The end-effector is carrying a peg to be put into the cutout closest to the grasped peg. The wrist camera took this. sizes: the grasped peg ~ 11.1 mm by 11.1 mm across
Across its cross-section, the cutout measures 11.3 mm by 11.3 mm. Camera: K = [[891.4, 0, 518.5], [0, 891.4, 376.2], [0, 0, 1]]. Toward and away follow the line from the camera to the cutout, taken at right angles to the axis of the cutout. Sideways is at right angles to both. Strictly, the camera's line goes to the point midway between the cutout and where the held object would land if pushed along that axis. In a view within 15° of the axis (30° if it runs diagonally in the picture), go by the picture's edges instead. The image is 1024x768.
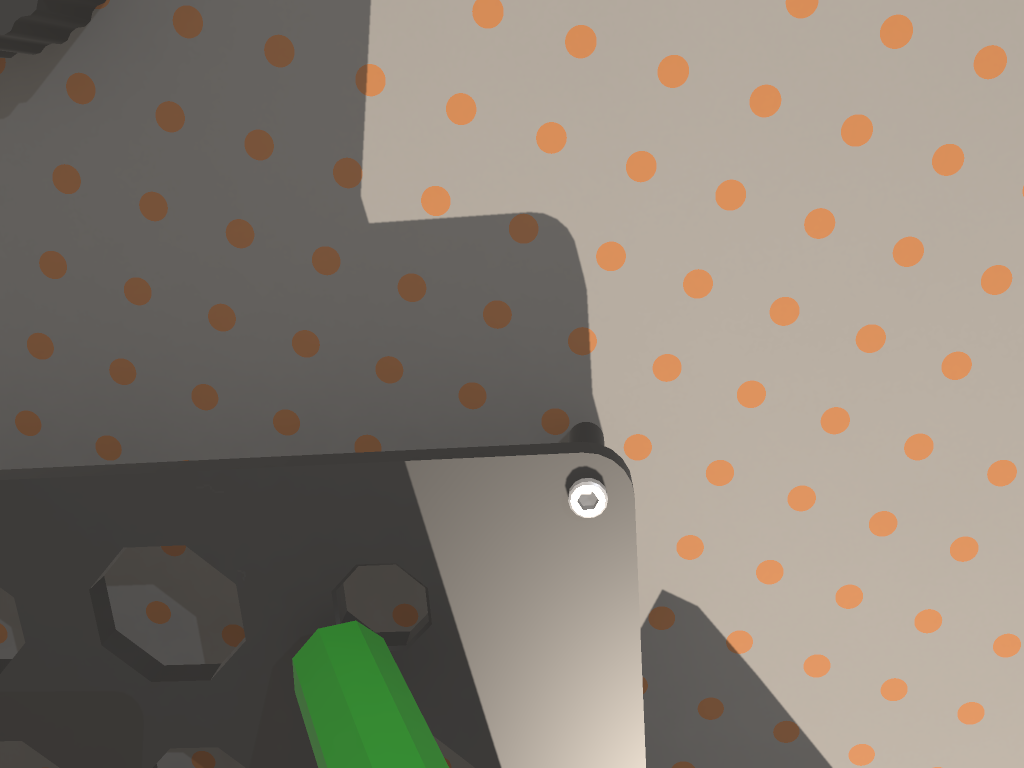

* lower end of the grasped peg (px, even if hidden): (338, 662)
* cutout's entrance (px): (381, 608)
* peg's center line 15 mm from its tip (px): (369, 737)
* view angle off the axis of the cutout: 32°
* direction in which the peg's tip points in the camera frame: [-0.40, -0.26, 0.88]
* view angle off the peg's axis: 35°
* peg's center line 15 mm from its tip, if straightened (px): (302, 743)
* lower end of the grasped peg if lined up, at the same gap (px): (375, 624)
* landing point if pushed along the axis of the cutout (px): (346, 645)
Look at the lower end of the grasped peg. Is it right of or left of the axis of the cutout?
left
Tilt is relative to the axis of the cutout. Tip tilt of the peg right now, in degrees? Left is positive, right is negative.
+25°
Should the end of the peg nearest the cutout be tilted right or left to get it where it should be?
right
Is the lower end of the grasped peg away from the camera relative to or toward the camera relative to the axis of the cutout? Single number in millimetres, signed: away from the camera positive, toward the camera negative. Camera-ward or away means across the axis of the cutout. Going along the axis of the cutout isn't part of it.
6.9
